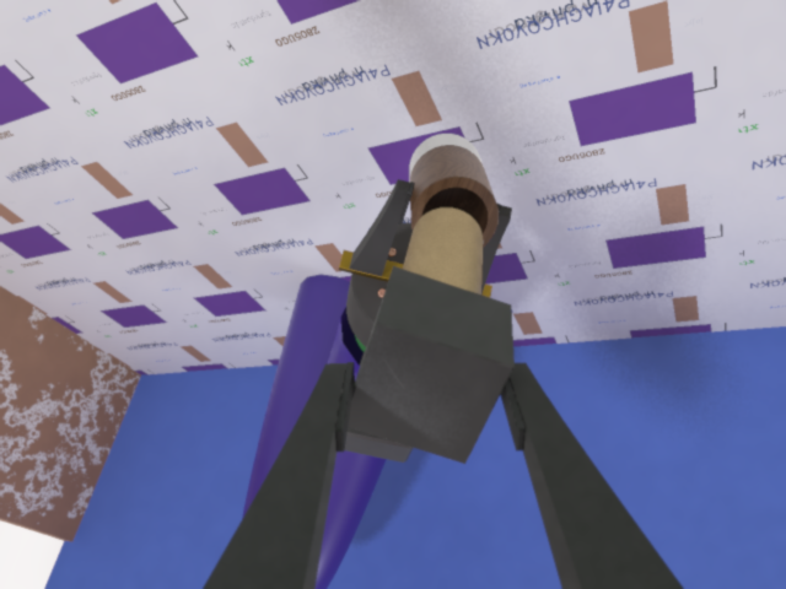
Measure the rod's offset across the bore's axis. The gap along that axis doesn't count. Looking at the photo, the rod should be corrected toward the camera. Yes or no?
No
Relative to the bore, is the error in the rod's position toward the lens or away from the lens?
Toward the lens
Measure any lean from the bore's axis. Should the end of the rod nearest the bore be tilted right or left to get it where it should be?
left
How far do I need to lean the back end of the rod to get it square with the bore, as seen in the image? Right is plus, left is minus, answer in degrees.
7°
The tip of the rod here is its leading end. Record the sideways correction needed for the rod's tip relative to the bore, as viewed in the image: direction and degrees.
Left, 7°
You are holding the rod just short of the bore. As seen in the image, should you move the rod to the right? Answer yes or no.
Yes
